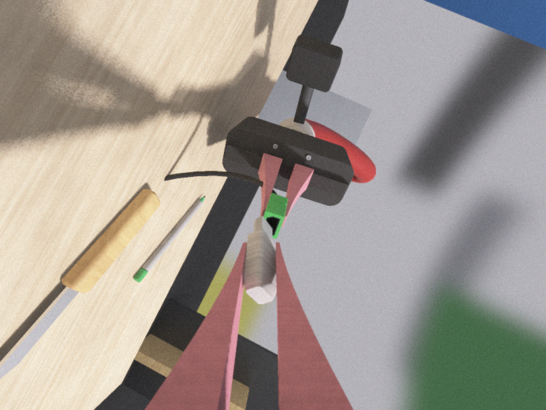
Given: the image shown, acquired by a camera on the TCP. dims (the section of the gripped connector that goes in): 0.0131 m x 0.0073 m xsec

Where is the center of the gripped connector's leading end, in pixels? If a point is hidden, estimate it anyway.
(262, 224)

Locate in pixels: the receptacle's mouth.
(271, 225)

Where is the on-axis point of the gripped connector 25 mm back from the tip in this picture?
(261, 253)

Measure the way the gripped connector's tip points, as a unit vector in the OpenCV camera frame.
[-0.01, -0.61, 0.79]

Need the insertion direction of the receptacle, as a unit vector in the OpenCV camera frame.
[0.14, -0.49, 0.86]

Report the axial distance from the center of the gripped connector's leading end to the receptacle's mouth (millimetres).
1.6

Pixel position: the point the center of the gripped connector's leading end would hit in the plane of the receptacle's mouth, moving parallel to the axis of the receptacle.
(263, 222)

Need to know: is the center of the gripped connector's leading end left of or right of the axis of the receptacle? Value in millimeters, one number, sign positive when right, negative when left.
-5.5

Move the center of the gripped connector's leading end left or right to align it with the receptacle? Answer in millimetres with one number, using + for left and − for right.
-5.5

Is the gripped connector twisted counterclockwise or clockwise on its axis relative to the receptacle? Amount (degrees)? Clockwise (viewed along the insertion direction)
45 deg counterclockwise

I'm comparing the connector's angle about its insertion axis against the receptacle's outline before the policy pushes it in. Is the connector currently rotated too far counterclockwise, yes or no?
Yes.

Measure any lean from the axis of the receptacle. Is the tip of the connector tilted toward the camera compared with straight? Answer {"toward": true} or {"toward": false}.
{"toward": true}

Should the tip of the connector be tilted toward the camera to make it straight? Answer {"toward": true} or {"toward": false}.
{"toward": false}

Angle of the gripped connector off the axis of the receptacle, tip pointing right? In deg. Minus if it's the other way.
-10

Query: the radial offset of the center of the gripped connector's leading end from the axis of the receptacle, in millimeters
5.5
